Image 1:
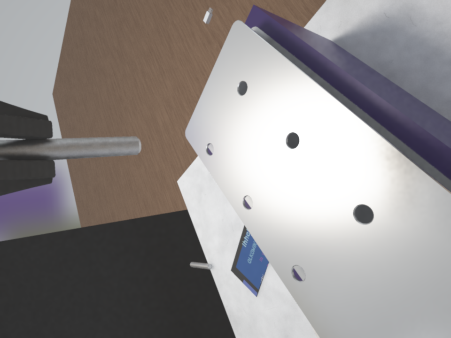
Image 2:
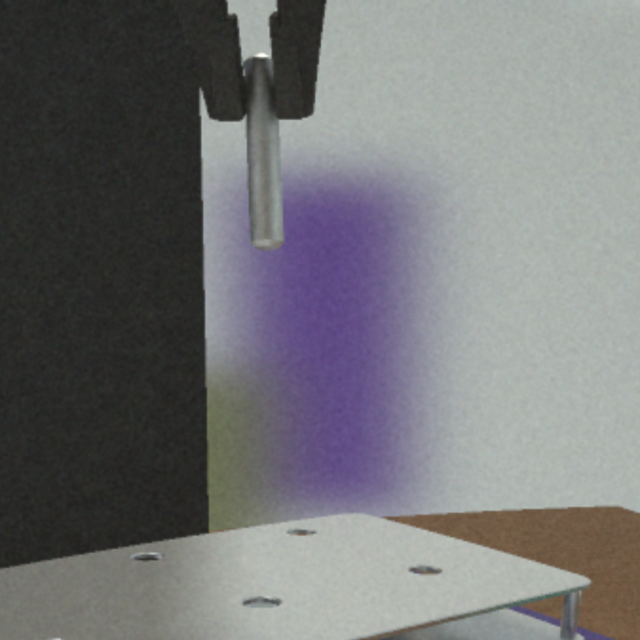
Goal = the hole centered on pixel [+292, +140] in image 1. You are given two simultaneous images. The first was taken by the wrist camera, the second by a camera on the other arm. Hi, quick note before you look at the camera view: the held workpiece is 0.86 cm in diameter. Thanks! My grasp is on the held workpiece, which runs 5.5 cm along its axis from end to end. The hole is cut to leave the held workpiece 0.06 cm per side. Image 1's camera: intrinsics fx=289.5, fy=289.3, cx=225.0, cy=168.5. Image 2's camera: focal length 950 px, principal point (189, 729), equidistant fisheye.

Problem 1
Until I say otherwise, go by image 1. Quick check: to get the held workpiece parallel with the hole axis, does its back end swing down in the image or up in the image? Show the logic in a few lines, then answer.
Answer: Leading end at (139, 145)
50 mm back along its center line: (7, 151)
If it were straight, that would be at (6, 145)
The difference has a component of 6.7 px down in the image
At about 2.73 px/mm, that's 6.7 / 2.73 = 2.5 mm
Its back end leans asin(2.5 / 50) = 3° that way, so its leading end points up in the image
Answer: Up
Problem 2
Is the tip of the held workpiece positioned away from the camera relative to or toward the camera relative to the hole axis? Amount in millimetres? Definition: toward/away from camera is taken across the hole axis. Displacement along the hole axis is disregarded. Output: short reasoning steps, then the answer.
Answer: Image 1: leading end at (139, 145), hole at (292, 140)
Image 2: leading end at (267, 248), hole at (261, 601)
Let g be the gap along the axis, d the offset away from image 1's camera, and s the offset downward in image 1
s ≈ 3.4 mm
In image 1 it looks 70.3 mm out along the axis: 0.59 g + 0.81 d - 0.01 s = 70.3
In image 2 it looks 92.5 mm out along the axis: 0.96 g + 0.28 d + 0.07 s = 92.5
Solving: g = 89.9 mm, d = 21.4 mm
Answer: Away, 21.4 mm
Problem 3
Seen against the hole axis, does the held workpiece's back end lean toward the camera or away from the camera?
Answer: Away
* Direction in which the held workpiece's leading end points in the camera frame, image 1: [0.83, -0.09, 0.55]
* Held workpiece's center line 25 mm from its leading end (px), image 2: (263, 158)
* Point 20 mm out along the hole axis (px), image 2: (261, 525)
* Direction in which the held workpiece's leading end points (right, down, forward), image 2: [0.03, 0.96, 0.29]
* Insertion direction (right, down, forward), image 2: [0.02, 0.91, 0.42]
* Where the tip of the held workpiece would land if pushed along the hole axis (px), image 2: (268, 579)
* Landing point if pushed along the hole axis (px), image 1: (265, 145)
